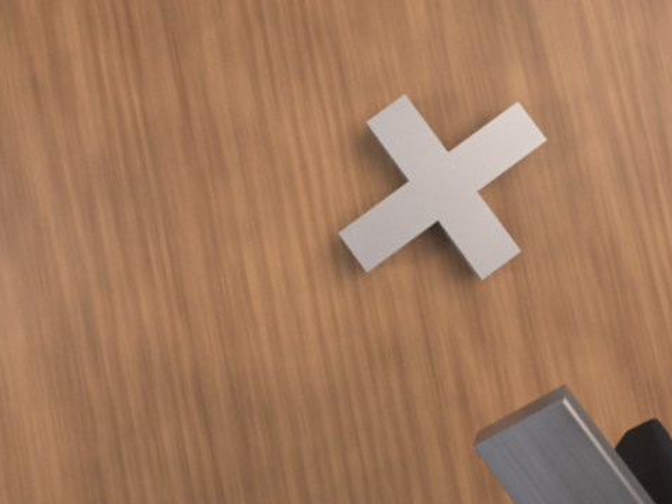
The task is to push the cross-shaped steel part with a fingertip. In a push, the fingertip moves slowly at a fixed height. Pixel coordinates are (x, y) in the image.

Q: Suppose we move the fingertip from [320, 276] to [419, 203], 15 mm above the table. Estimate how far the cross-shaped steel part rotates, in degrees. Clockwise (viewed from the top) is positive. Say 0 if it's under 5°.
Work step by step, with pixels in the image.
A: In the image, it goes mostly right.
The center of mass is at [441, 187].
The push's line passes through the center of mass.
Pushing right, through the center of mass, slides it with almost no turn.
Answer: 0
